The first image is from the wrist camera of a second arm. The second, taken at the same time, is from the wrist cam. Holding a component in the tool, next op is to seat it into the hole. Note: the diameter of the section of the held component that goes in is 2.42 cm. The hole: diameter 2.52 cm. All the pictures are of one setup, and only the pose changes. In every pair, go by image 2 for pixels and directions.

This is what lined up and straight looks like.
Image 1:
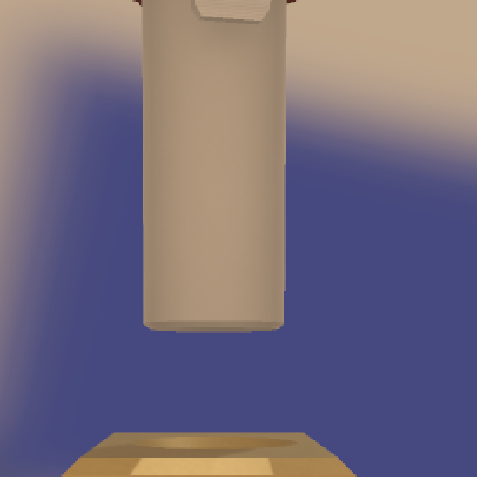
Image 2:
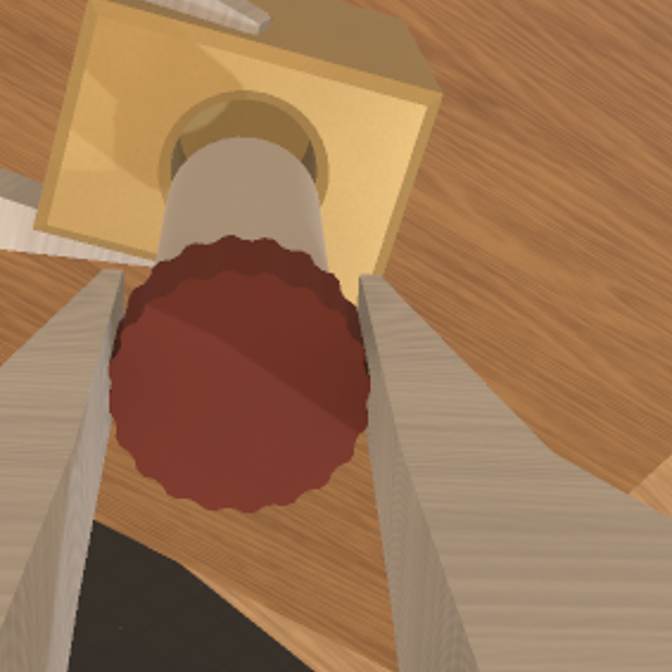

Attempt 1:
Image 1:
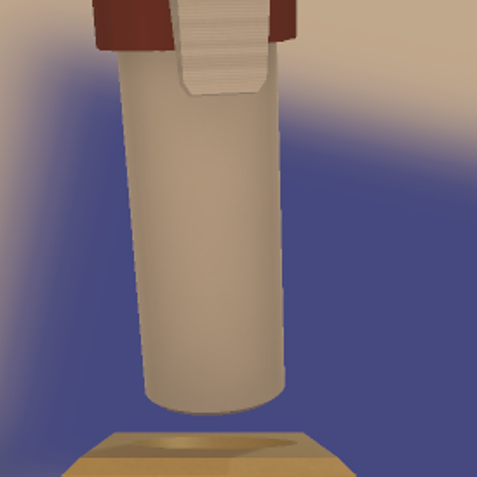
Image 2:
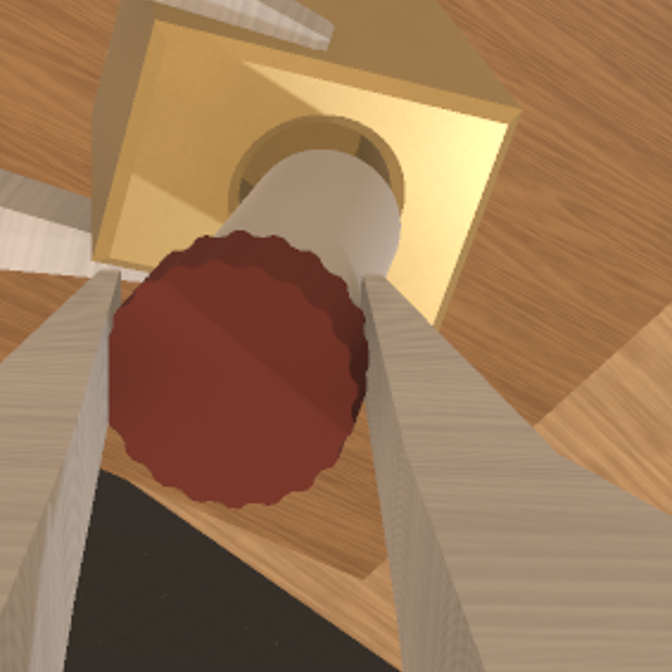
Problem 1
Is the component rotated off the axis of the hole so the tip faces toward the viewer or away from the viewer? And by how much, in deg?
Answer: 14° away
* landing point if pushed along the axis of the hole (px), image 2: [316, 200]
